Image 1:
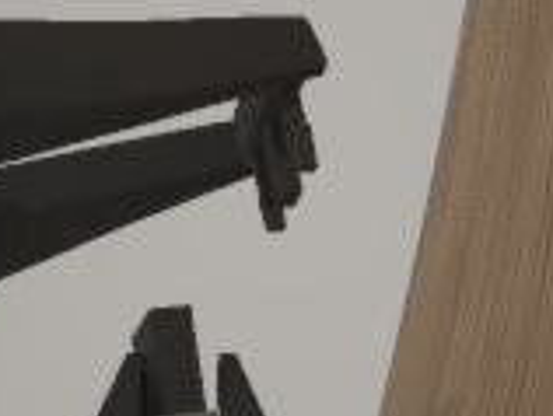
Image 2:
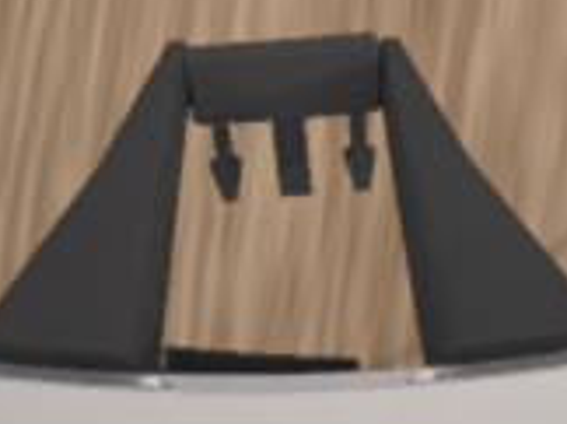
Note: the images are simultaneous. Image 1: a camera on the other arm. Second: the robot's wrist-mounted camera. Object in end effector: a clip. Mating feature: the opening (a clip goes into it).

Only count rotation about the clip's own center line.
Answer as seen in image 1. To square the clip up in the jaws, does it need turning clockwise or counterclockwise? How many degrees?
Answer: 0.7° counterclockwise
